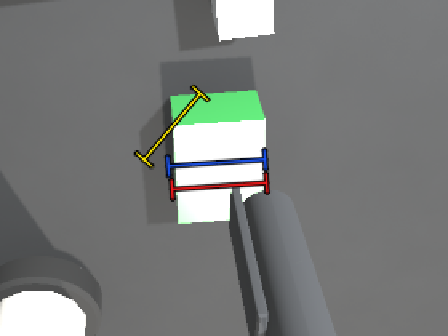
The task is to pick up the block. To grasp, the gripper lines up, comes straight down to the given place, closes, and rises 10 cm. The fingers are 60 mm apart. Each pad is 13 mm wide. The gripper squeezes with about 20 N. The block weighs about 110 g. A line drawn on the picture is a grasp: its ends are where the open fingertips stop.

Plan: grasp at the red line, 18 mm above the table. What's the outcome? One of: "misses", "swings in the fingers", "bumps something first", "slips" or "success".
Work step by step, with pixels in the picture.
Open fingertips: [172, 189] and [266, 182]
Way in: clear.
The fingers overlap it by 10 mm from their tips.
Width at the pads: 52 mm
Once gripped, the pads press on it head-on.
Weight: about 110 g
Center of mass: [216, 157], 20 mm horizontally from the middle of where it's gripped
The pads can hold that.
Answer: success
